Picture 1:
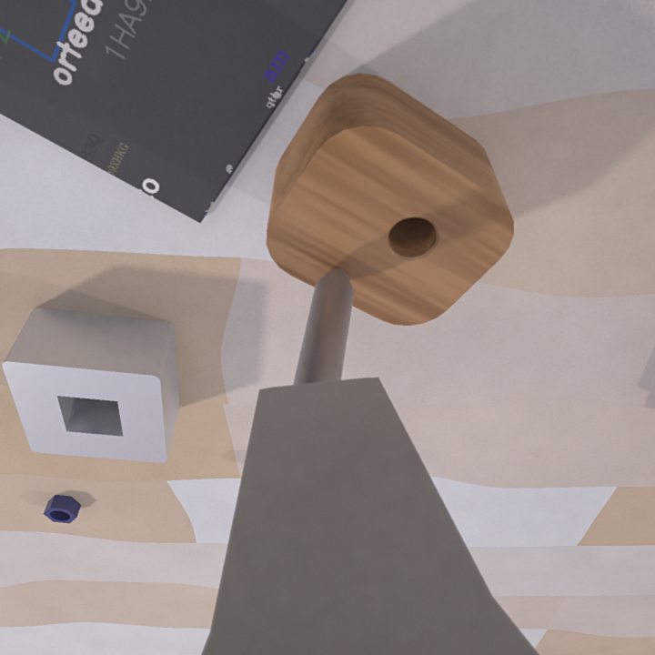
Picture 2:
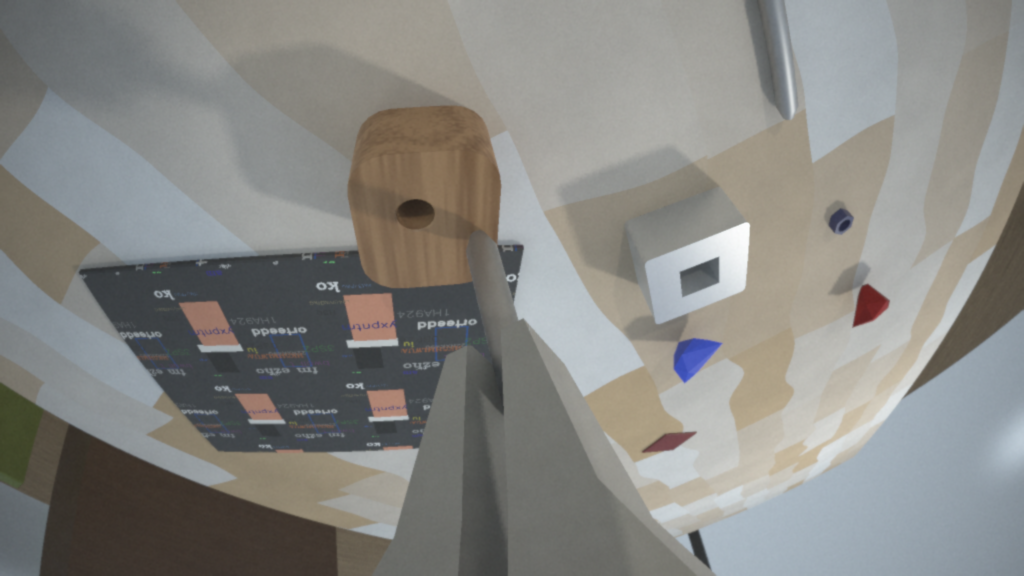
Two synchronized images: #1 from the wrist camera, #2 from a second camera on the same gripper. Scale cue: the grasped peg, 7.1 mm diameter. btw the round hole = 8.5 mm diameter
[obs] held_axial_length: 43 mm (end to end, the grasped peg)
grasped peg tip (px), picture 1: (337, 276)
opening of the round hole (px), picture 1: (412, 239)
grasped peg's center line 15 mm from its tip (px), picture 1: (326, 332)
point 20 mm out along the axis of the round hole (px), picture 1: (425, 315)
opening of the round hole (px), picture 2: (415, 215)
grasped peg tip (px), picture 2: (478, 235)
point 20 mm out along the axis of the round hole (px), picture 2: (417, 282)
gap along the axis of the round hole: 0.0004 m
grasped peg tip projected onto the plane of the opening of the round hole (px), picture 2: (477, 234)
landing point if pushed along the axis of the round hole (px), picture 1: (337, 275)
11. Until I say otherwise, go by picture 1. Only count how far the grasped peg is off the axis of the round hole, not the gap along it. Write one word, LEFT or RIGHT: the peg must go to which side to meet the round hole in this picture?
RIGHT
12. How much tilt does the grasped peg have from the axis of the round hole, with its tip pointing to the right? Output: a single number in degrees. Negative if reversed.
7
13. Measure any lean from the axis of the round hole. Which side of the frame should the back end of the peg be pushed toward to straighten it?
Right
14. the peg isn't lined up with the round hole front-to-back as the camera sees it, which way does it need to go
forward, toward the camera
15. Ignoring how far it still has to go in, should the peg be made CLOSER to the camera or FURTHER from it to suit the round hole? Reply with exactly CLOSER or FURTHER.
CLOSER
